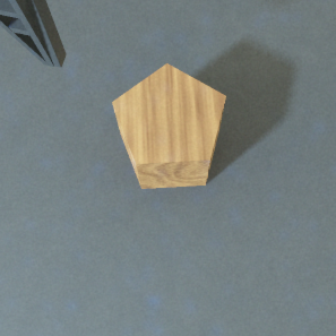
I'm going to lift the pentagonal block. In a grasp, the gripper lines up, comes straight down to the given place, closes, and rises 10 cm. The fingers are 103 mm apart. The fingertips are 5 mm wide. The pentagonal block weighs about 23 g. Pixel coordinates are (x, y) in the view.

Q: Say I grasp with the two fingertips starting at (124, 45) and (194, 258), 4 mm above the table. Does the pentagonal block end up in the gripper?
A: Yes.
